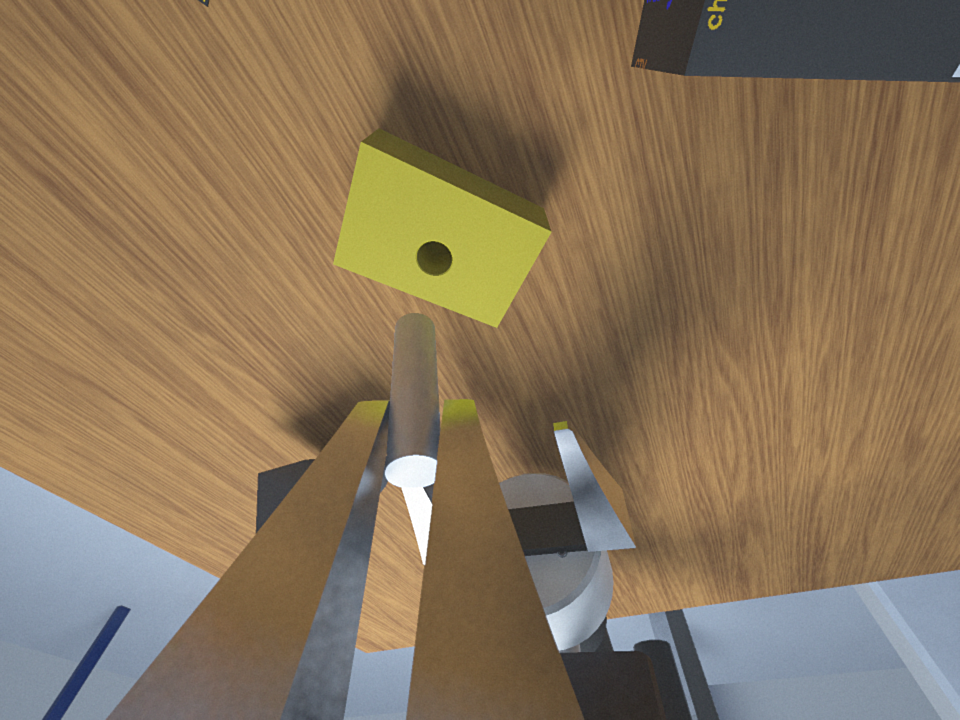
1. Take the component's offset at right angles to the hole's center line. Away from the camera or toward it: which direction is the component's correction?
Away from the camera.

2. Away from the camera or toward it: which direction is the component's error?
Toward the camera.

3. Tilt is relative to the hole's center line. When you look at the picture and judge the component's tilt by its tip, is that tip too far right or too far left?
The tip is too far left.

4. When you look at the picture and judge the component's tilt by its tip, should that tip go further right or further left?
The tip should go further right.

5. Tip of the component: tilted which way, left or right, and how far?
8.5° to the left
